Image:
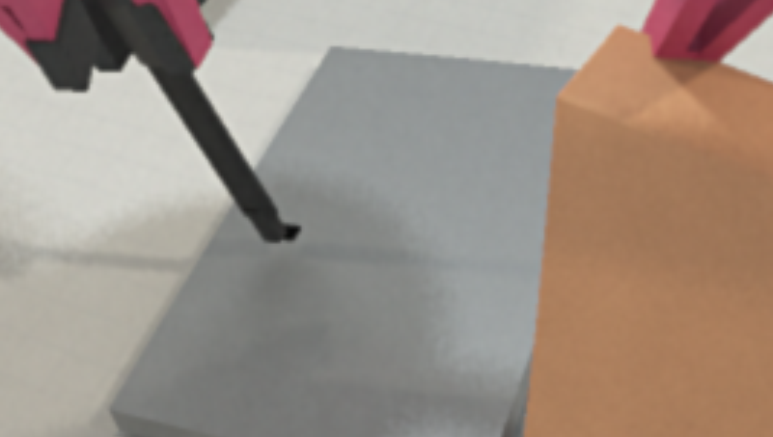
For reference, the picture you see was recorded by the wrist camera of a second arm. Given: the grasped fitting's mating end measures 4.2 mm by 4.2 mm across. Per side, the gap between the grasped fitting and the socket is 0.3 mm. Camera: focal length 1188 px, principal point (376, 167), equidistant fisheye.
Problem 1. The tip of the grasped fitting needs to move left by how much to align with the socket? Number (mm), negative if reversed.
-2.5
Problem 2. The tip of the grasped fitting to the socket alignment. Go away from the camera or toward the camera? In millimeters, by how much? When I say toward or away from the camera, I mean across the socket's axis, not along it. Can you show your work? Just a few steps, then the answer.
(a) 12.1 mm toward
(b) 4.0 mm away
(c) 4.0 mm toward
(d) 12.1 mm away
Leading end at (276, 236), socket at (288, 232)
Gap along the axis ≈ 3.7 mm
Pushed straight in, it lands at (280, 249)
Its miss has a component of 13.7 px toward the camera
Scale that way ≈ 3.39 px/mm
Offset = 13.7 / 3.39 = 4.0 mm
Final answer: b
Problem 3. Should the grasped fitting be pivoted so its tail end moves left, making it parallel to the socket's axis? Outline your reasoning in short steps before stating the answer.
Leading end at (276, 236)
30 mm back along its center line: (212, 137)
If it were straight, that would be at (241, 120)
The difference has a component of 32.2 px left
At about 5.51 px/mm, that's 32.2 / 5.51 = 5.8 mm
Its tail end leans asin(5.8 / 30) = 11° that way, so its leading end points right
Final answer: no
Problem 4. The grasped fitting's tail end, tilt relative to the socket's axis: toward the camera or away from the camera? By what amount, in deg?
toward, 4°
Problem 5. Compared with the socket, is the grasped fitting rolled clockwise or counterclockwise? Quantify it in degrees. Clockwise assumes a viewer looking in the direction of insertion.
Can't tell exactly from this view: somewhere between 40° clockwise and 8° counterclockwise. A closer look or another angle would help.
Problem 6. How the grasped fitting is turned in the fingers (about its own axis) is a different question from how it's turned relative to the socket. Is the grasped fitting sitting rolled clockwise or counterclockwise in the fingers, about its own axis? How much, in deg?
Unclear from this view: probably between 15° clockwise and 34° counterclockwise. A closer look or another angle would help.
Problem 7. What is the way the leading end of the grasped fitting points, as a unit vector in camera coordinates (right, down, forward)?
[0.32, 0.63, 0.70]
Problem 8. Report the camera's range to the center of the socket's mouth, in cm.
24.1 cm
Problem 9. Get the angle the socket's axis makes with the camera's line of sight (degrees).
47°
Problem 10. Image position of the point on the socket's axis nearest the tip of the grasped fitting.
(284, 219)
